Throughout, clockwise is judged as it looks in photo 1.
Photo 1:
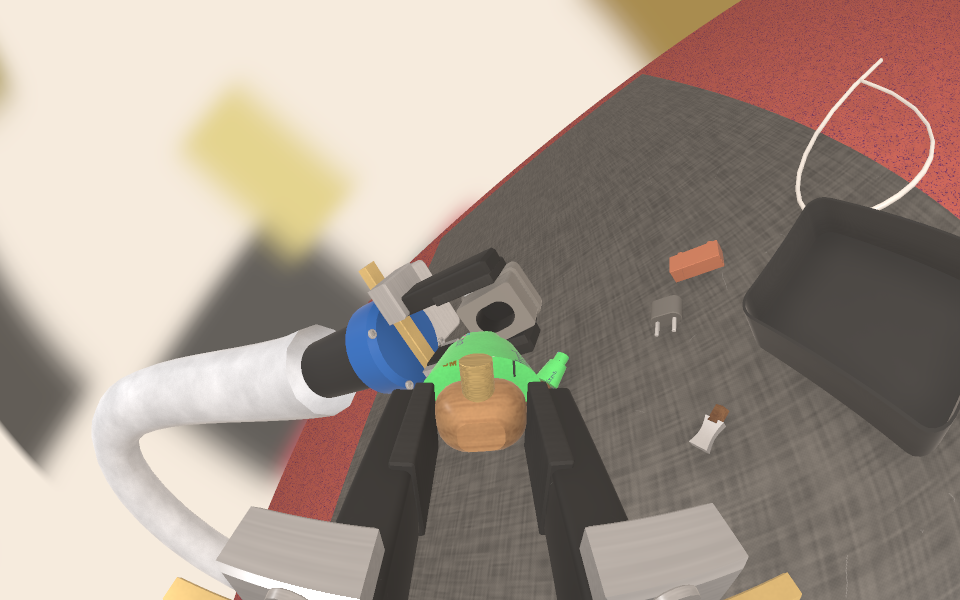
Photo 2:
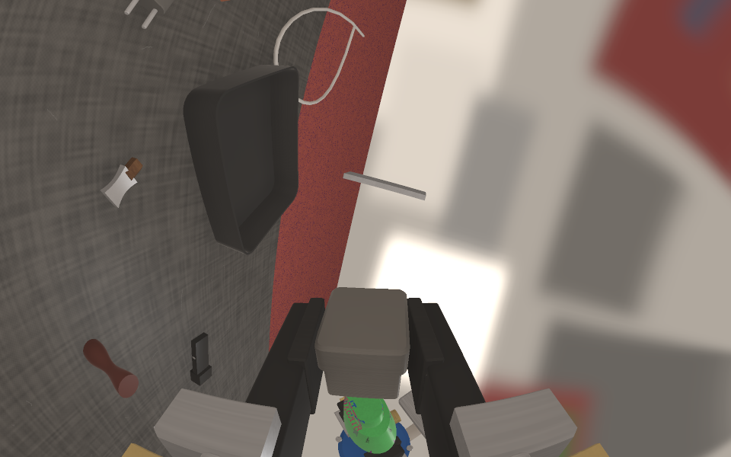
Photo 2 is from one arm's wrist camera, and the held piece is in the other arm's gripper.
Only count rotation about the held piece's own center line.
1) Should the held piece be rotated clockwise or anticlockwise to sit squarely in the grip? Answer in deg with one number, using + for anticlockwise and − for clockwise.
-4

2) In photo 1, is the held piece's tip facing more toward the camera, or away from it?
away
